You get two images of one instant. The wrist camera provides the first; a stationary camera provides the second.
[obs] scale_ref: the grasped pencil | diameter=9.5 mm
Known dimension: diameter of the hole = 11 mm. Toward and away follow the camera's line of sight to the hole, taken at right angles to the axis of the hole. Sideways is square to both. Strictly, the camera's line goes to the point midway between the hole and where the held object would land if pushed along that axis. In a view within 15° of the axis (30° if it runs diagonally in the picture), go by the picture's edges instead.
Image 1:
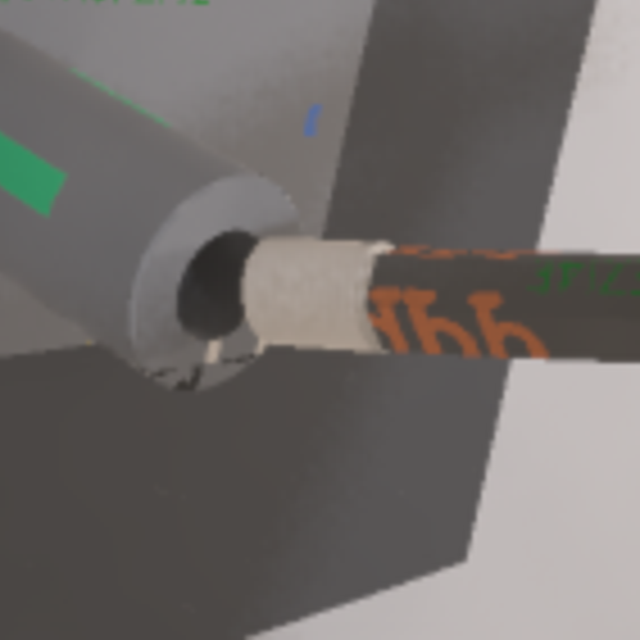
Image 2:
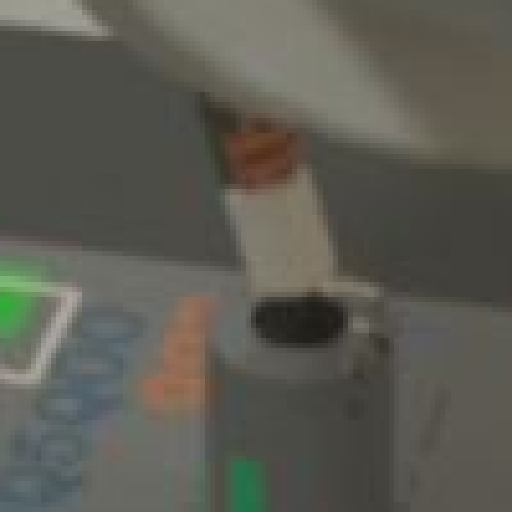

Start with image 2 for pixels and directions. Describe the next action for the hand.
Swing the grasped pencil's back end 15.7 degrees to the right and 15.4 degrees toward the viewer, pivoting on its leading end. Shift the grasped pencil 0.0021 m toward the viewer. Then push it straight in.
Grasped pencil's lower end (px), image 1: (263, 289)
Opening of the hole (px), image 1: (221, 286)
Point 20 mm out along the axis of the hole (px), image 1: (387, 381)
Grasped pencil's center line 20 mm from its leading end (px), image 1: (463, 301)
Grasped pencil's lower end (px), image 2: (297, 284)
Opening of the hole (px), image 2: (300, 319)
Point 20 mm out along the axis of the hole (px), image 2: (299, 168)
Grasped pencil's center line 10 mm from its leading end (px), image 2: (271, 201)
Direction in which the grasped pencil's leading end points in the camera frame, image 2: [0.27, 0.90, 0.36]
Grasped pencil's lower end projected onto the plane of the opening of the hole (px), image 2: (297, 307)
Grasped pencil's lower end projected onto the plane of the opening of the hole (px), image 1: (239, 275)
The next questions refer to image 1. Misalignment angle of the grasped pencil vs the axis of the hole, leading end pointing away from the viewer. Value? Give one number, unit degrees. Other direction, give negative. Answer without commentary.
-0.9
